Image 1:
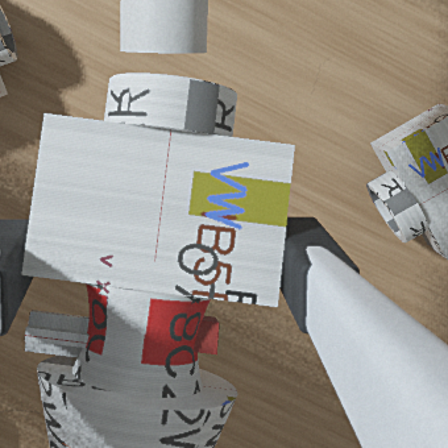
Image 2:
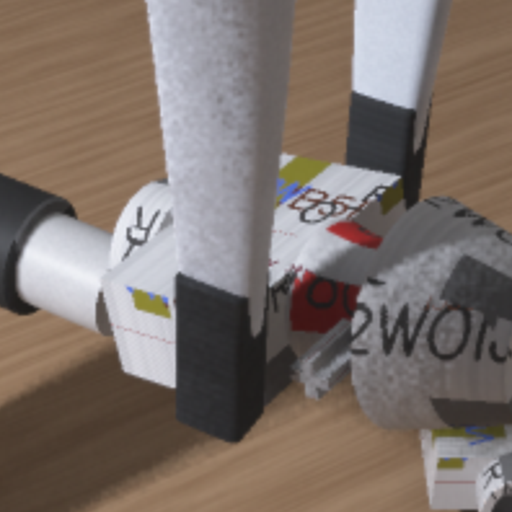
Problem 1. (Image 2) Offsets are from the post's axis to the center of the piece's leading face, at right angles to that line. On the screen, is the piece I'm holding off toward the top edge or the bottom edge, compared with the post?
top
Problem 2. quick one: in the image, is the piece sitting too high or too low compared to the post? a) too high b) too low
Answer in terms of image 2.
a
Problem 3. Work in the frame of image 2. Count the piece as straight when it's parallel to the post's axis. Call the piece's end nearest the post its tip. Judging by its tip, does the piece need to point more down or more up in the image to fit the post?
up
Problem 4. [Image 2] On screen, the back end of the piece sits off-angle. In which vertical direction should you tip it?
Down
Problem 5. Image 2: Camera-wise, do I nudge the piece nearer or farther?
farther
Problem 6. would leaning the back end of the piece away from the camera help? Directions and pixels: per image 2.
yes
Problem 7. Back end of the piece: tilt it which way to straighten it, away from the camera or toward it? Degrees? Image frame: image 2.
Away from the camera, 13.9°
